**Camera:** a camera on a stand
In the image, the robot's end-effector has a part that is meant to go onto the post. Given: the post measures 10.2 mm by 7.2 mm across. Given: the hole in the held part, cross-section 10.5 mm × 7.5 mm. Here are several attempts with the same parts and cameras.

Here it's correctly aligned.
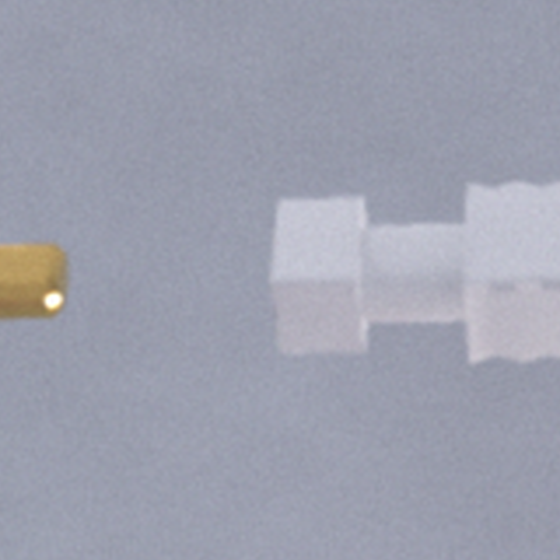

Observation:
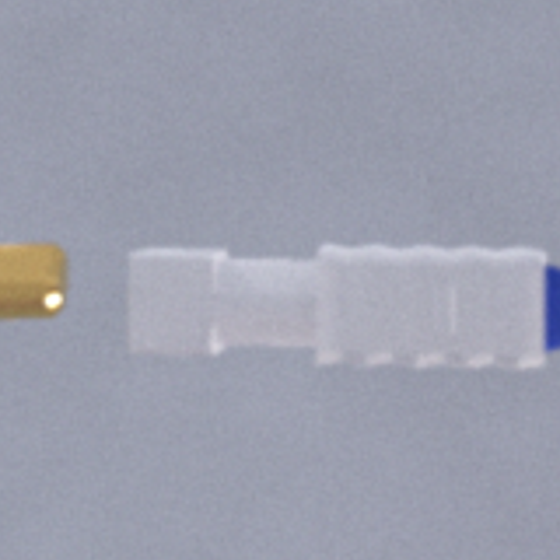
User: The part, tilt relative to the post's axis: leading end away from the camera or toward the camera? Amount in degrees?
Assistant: Toward, 2°

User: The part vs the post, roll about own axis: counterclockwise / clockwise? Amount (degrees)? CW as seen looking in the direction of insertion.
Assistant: Clockwise, 40°

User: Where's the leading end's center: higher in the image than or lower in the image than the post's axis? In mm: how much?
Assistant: Lower, 3 mm

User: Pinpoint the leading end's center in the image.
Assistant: [136, 300]

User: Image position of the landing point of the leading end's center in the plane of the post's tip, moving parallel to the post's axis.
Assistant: [70, 301]

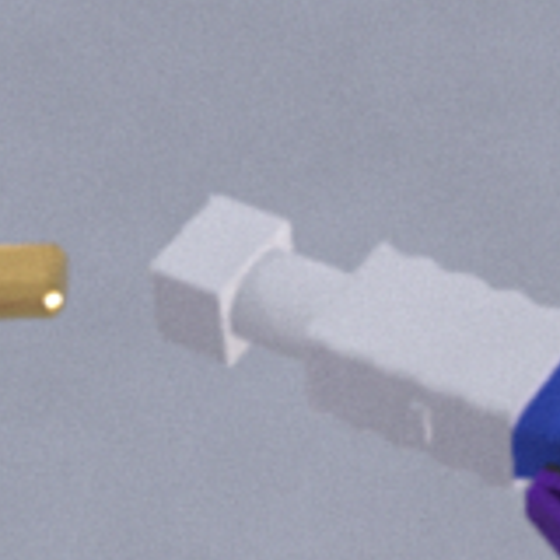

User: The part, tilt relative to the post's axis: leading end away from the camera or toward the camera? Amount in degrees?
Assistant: Away, 21°

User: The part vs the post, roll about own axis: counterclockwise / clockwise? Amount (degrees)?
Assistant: 0°

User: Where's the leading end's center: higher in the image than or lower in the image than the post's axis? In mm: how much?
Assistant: Higher, 2 mm

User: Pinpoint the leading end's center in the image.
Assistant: [187, 265]

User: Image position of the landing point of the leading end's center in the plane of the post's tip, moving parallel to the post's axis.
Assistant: [61, 268]

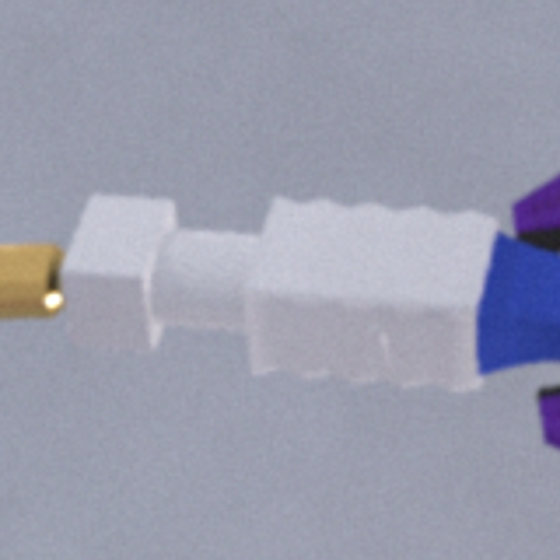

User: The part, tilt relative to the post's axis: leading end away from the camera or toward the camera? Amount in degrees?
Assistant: Away, 5°

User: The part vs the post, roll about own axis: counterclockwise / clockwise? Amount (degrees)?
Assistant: Clockwise, 2°

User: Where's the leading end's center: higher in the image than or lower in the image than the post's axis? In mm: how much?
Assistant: Higher, 1 mm

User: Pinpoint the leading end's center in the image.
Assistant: [81, 269]

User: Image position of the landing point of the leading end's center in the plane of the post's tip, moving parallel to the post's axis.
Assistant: [60, 269]

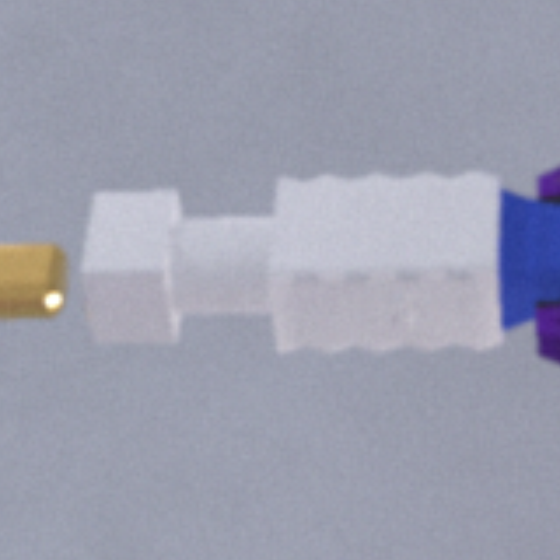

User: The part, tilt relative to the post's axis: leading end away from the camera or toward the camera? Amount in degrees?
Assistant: 0°

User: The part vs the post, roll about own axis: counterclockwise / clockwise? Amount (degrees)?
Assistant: 0°

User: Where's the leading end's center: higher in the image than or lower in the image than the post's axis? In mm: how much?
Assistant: Higher, 1 mm

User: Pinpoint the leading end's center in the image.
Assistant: [93, 267]

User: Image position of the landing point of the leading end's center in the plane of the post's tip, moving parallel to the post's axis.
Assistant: [66, 268]
